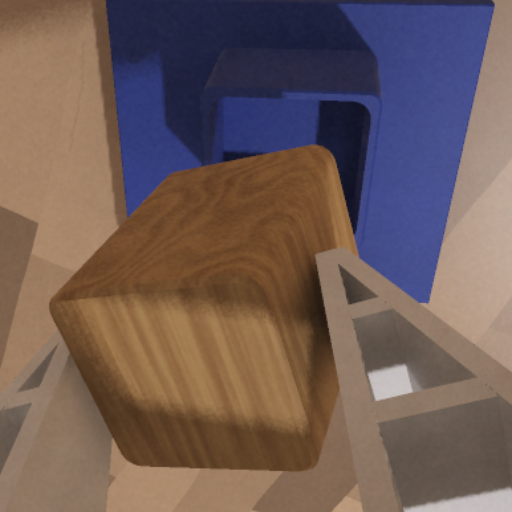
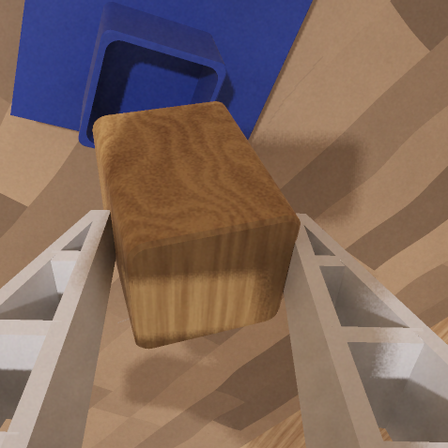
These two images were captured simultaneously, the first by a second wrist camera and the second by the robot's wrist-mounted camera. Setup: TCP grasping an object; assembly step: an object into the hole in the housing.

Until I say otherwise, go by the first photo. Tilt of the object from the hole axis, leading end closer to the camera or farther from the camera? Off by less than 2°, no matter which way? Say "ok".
ok
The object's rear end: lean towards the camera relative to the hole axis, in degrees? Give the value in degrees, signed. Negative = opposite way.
0.3
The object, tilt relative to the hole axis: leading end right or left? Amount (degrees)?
10.7° right
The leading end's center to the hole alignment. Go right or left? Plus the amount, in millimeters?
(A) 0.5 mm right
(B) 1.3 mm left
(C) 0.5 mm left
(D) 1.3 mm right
D
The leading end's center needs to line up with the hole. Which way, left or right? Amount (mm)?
1.3 mm right
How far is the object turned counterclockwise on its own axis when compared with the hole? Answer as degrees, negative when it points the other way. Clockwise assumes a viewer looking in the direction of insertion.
18.7
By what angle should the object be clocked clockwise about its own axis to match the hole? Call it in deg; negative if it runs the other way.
18.7
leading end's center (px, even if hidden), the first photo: [265, 239]
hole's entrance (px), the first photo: [285, 173]
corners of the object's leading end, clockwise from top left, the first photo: [165, 176], [327, 144], [366, 302], [216, 314]
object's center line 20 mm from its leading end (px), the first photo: [220, 318]
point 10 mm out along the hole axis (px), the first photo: [280, 201]
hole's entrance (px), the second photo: [150, 107]
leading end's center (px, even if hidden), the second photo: [161, 162]
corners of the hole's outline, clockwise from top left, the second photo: [108, 36], [222, 70], [185, 165], [83, 141]
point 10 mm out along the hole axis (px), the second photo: [153, 127]
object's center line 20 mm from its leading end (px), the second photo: [190, 231]
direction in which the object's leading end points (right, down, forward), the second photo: [-0.28, -0.67, 0.68]
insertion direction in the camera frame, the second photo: [-0.12, -0.63, 0.77]
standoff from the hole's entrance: 22.7 mm
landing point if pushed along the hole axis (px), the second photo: [154, 111]
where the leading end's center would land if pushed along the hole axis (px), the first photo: [278, 169]
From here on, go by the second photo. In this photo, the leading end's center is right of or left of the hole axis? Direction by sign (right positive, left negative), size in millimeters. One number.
0.8
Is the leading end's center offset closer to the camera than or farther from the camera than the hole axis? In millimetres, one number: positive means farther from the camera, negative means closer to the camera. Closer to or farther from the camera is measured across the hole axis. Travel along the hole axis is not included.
1.1
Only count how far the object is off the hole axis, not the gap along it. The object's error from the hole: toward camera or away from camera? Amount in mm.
Away from camera, 1.1 mm.
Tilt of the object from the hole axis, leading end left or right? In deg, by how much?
9.2° left
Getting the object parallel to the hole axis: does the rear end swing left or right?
left
